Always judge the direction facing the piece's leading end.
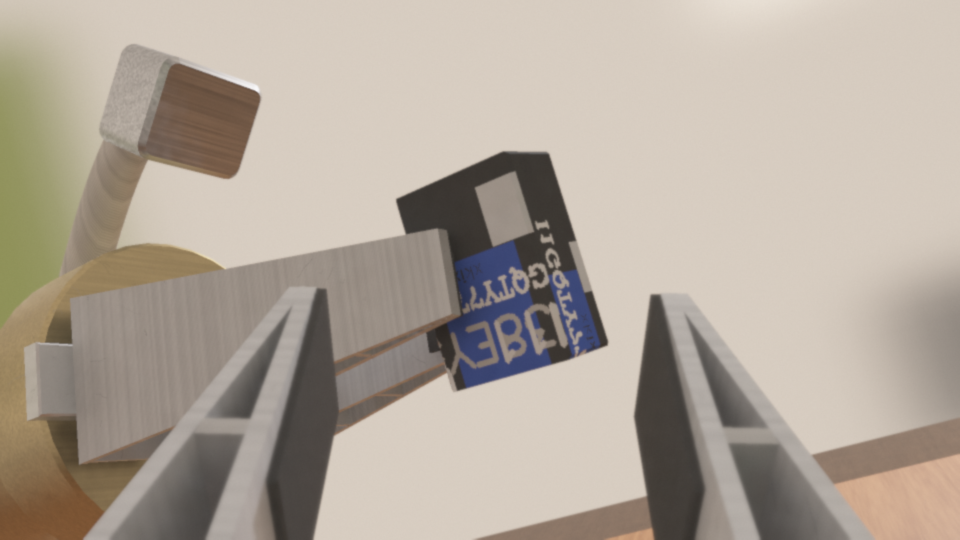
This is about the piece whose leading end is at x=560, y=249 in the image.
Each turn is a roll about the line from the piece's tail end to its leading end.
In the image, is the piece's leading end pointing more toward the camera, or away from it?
toward
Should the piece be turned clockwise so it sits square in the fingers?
yes
